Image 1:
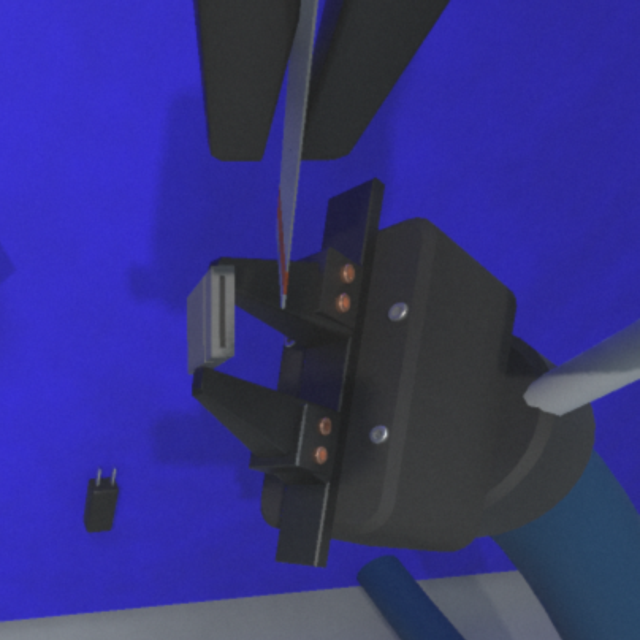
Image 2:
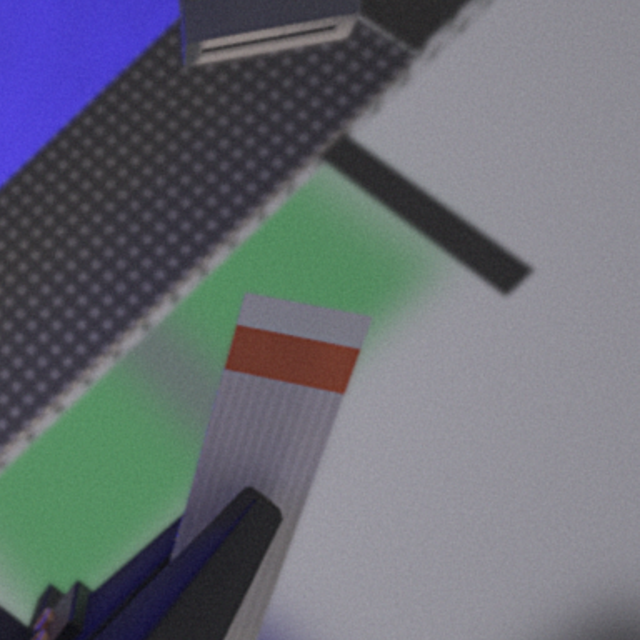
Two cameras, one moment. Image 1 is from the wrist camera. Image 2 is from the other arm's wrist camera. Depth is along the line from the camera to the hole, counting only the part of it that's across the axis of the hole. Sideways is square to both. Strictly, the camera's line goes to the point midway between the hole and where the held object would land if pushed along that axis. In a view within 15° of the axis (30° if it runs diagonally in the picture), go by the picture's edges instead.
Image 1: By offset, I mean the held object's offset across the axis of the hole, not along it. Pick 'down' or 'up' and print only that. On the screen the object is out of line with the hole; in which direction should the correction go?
up
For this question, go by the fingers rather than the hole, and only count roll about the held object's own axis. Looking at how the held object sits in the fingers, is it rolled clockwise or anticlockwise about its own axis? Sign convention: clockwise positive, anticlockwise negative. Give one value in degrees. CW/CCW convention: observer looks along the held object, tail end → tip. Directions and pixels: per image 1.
-1
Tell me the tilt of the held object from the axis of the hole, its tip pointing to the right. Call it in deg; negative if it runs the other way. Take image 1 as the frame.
19
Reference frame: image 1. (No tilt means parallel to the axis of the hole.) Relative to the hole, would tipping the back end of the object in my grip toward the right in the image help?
Yes
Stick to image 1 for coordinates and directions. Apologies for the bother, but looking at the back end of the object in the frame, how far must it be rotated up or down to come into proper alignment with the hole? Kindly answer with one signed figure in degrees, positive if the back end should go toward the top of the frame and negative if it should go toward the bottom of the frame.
-16°
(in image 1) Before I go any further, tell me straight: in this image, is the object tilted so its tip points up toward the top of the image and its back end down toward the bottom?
No
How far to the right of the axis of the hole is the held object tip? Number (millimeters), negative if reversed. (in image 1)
0.1
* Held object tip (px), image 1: [280, 268]
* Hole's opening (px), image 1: [222, 311]
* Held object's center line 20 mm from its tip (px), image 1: [288, 178]
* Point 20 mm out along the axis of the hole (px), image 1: [254, 282]
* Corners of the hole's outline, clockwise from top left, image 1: [220, 275], [225, 275], [225, 347], [220, 347]
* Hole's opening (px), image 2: [267, 41]
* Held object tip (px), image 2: [308, 304]
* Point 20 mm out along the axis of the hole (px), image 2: [283, 203]
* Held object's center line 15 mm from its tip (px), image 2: [272, 417]
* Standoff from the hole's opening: 32.5 mm
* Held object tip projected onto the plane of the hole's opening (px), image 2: [281, 38]
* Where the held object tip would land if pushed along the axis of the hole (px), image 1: [223, 319]
